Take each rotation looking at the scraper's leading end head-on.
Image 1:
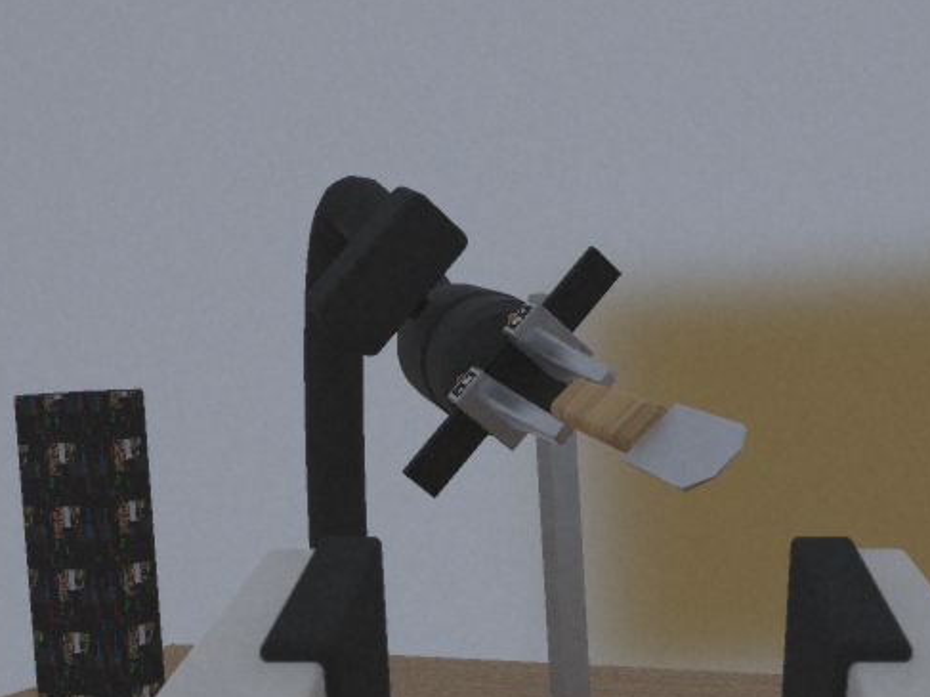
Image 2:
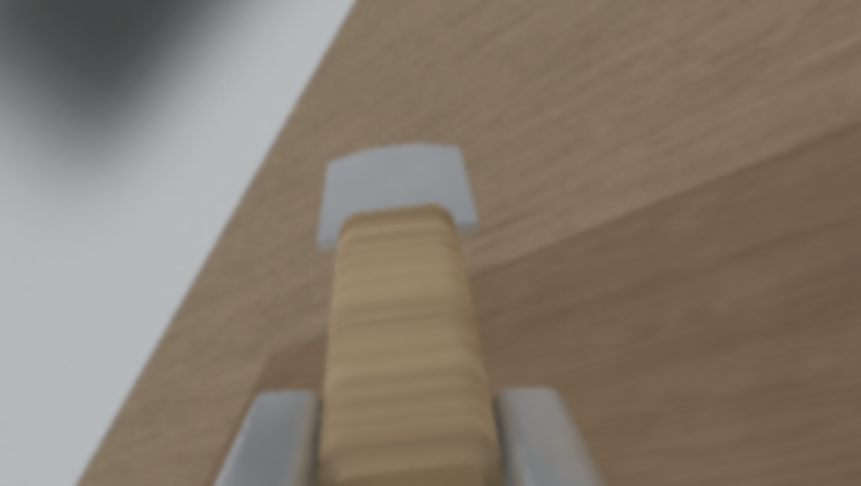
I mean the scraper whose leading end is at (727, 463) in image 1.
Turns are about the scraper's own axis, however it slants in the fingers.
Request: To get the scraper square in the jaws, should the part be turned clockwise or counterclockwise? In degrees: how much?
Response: counterclockwise, 6°
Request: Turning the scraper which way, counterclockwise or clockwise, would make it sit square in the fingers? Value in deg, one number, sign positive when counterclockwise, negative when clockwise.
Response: 6
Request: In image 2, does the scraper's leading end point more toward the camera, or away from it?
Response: away
